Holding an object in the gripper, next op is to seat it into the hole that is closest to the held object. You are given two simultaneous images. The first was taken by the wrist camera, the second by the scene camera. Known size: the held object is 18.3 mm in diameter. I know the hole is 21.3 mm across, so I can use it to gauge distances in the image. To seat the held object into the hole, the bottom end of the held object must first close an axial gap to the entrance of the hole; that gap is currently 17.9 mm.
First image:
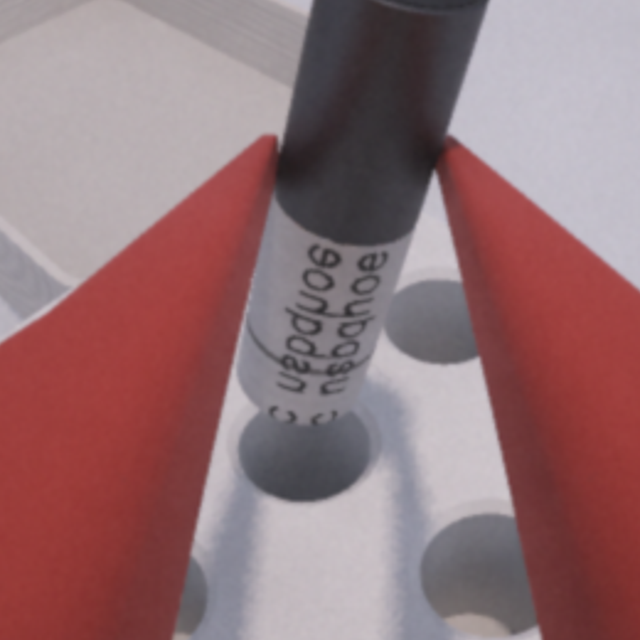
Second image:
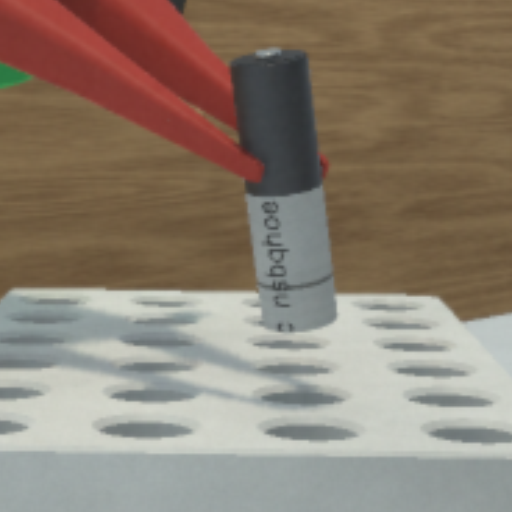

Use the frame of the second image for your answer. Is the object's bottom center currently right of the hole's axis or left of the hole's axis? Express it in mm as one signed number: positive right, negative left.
-1
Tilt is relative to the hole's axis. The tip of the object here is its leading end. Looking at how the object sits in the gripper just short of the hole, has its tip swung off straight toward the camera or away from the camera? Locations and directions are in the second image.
Its tip has swung 9° away from the camera.
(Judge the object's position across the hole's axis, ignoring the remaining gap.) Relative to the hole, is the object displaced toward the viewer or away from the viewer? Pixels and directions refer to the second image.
Away from the viewer
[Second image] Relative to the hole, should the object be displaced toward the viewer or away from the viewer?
Toward the viewer
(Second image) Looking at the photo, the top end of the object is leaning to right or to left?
left
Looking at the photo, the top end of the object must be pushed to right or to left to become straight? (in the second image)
right
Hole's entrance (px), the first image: (304, 441)
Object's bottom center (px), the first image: (298, 376)
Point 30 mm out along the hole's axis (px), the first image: (295, 311)
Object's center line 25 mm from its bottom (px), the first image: (332, 249)
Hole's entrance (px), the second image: (302, 394)
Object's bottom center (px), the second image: (300, 321)
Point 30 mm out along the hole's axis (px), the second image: (305, 272)
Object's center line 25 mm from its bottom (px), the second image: (288, 222)
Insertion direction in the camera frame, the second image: [-0.02, 0.99, 0.17]
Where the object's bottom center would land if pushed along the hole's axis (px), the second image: (298, 393)
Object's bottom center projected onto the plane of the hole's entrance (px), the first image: (303, 448)
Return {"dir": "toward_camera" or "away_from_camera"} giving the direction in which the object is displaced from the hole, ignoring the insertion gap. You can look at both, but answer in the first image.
{"dir": "toward_camera"}
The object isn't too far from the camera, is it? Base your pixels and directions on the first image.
No, it isn't.
